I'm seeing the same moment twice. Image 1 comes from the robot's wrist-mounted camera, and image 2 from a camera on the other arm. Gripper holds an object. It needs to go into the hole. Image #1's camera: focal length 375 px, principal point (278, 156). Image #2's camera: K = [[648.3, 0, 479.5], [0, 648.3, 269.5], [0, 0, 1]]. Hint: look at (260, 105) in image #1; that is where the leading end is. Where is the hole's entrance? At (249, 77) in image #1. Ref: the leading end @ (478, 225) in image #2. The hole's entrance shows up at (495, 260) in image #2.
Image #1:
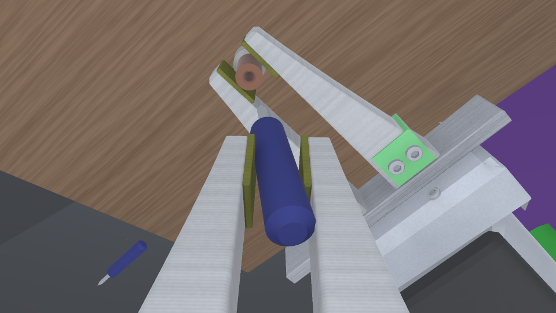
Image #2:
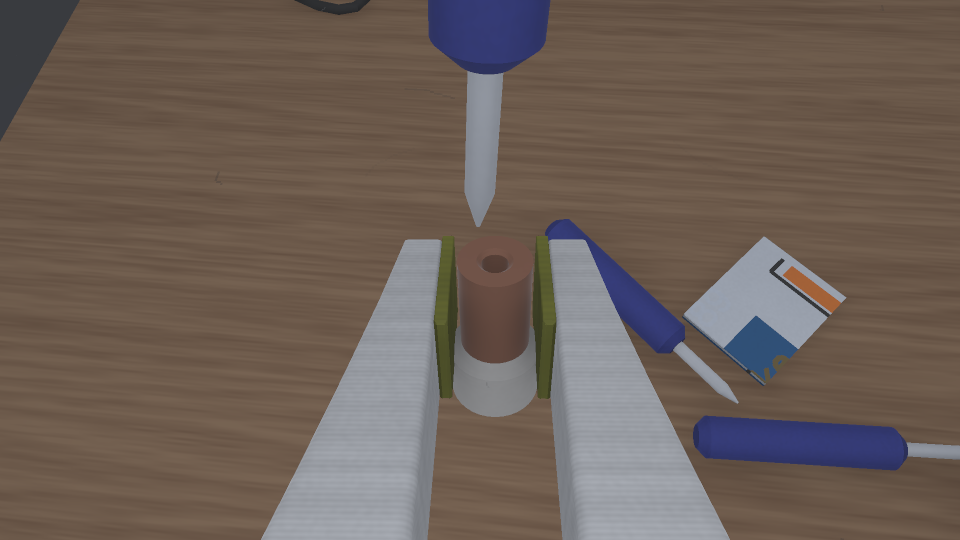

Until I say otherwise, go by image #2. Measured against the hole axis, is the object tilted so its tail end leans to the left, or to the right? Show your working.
Leading end at (478, 225)
20 mm back along its center line: (487, 32)
If it were straight, that would be at (473, 25)
The difference has a component of 13.7 px to the right
At about 12.94 px/mm, that's 13.7 / 12.94 = 1.1 mm
Its tail end leans asin(1.1 / 20) = 3° that way, so its leading end points to the left
So: Right
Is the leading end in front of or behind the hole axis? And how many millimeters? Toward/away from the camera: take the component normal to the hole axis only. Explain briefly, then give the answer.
Image #2: leading end at (478, 225), hole at (495, 260)
Image #1: leading end at (260, 105), hole at (249, 77)
Let g be the gap along the axis, d the offset away from image #2's camera, and s the offset to the right in image #2
s ≈ -1.8 mm
In image #2 it looks 3.4 mm out along the axis: 0.74 g + 0.67 d + 0.01 s = 3.4
In image #1 it looks 8.3 mm out along the axis: 0.29 g - 0.59 d - 0.75 s = 8.3
Solving: g = 10.6 mm, d = -6.6 mm
So: In front, 6.6 mm
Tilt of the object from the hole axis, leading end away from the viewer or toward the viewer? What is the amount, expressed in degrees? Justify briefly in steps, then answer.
Leading end at (478, 225)
20 mm back along its center line: (487, 32)
If it were straight, that would be at (473, 25)
The difference has a component of 6.6 px toward the viewer
At about 5.27 px/mm, that's 6.6 / 5.27 = 1.3 mm
Its tail end leans asin(1.3 / 20) = 4° that way, so its leading end points away from the viewer
So: Away, 4 degrees
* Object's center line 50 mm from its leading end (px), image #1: (283, 197)
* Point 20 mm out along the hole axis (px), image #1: (247, 97)
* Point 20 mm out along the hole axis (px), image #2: (495, 106)
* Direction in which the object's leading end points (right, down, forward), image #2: [-0.04, 0.69, 0.72]
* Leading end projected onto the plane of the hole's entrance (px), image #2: (479, 300)
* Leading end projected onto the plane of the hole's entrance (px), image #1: (260, 94)
